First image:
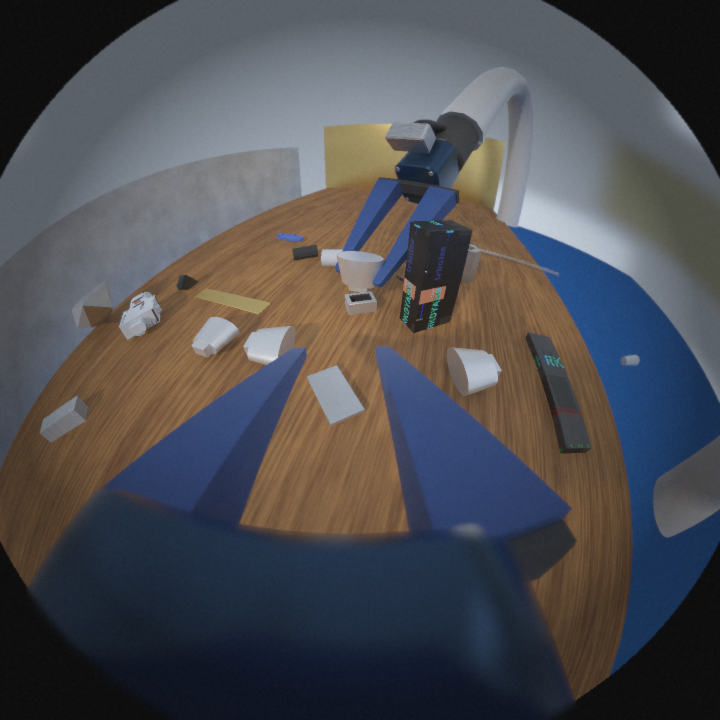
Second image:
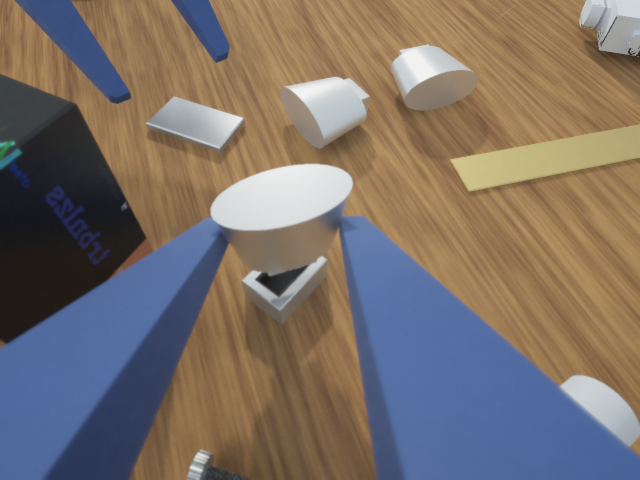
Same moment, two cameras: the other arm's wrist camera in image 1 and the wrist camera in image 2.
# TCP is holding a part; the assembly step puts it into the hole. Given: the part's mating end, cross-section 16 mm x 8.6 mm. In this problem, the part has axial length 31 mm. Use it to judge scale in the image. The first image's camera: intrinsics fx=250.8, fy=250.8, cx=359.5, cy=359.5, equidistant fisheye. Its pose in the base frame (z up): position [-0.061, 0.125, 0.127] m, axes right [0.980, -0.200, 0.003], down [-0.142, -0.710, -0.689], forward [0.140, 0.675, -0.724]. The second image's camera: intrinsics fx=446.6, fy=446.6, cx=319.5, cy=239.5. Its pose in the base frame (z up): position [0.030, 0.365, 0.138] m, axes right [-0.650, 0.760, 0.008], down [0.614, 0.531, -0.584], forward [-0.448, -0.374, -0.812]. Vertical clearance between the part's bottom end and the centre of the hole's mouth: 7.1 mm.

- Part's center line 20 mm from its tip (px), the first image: (359, 268)
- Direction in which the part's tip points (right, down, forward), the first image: [-0.01, 0.69, 0.72]
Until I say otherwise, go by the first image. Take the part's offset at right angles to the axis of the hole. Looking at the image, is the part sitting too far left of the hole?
Yes
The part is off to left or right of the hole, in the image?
Left
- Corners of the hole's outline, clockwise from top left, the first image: (350, 296), (368, 293), (371, 299), (352, 301)
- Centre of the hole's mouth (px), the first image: (360, 297)
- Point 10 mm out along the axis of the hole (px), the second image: (283, 253)
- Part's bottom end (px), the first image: (359, 289)
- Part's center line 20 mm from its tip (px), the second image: (285, 220)
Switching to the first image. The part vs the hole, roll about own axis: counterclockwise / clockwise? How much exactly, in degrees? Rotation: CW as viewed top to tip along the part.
32 degrees clockwise
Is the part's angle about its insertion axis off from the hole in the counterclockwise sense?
No.
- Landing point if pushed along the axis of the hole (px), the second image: (290, 270)
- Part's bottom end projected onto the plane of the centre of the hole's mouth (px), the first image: (359, 296)
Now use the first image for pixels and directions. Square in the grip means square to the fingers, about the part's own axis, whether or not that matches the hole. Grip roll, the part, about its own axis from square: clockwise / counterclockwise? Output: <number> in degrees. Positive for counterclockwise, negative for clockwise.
18
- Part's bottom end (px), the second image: (289, 259)
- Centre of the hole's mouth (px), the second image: (284, 269)
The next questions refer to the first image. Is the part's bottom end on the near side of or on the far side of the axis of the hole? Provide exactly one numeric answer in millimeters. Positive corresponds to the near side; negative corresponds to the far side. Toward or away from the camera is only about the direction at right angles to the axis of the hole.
-1
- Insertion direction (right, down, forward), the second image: [-0.01, 0.58, 0.81]
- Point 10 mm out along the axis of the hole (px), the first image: (360, 287)
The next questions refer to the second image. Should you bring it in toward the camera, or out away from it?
Out away from it
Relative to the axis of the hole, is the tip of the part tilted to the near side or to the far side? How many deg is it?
0 degrees
